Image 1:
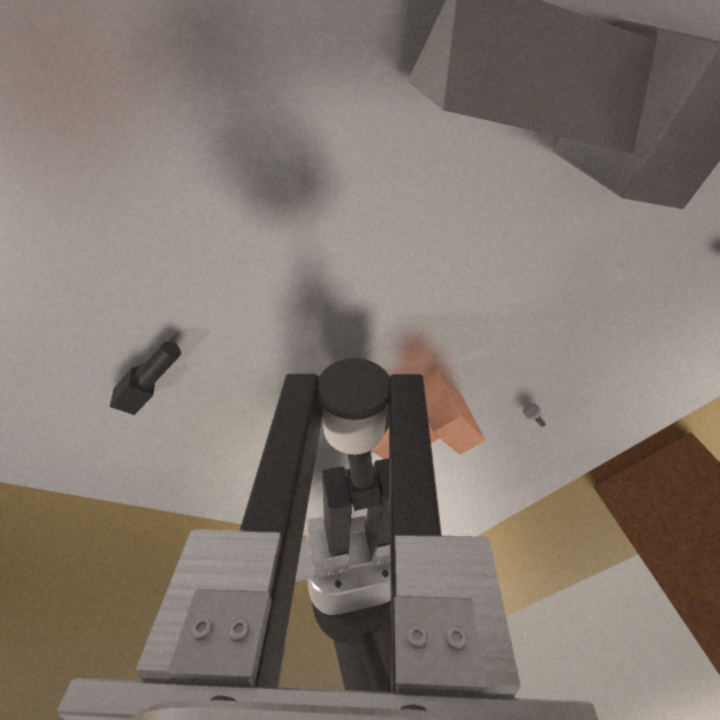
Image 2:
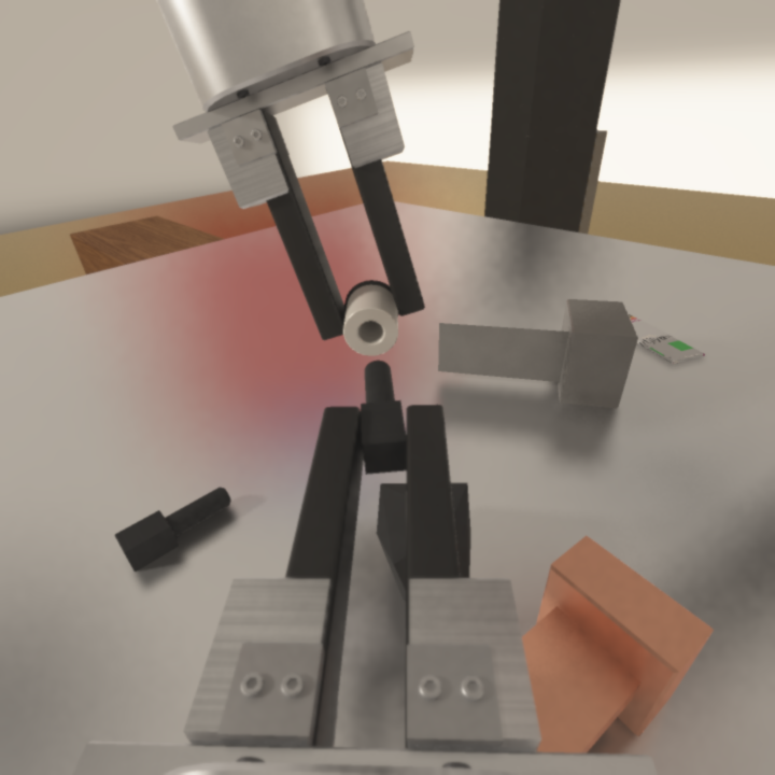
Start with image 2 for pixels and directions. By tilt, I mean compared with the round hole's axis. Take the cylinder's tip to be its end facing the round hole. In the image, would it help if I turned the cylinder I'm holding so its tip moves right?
Yes
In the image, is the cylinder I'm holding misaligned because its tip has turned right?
No
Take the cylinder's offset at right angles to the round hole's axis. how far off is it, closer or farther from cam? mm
farther, 4.3 mm
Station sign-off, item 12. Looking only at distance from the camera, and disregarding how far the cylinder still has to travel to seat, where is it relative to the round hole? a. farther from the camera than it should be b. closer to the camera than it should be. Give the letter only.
a
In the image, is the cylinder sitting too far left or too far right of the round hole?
Right
